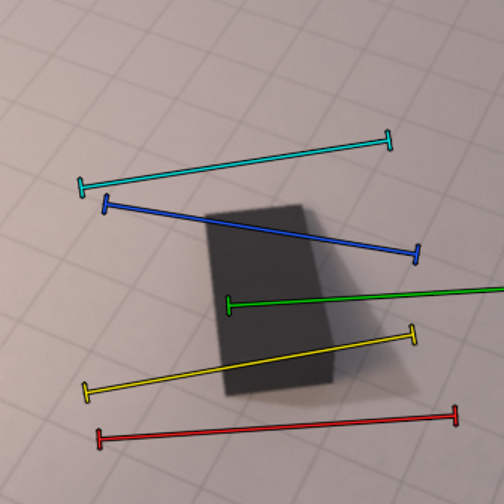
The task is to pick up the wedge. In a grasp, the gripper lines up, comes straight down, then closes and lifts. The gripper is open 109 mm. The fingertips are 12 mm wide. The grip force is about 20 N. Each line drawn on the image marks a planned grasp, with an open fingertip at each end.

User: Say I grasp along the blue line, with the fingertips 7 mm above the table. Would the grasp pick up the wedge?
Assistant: No.
